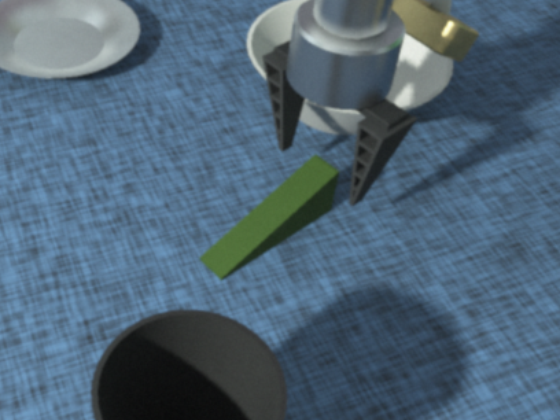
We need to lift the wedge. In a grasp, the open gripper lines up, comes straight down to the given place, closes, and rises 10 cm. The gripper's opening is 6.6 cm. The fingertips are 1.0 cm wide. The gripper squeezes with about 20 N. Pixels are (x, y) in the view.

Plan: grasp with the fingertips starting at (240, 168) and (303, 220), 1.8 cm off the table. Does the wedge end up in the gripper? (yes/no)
yes
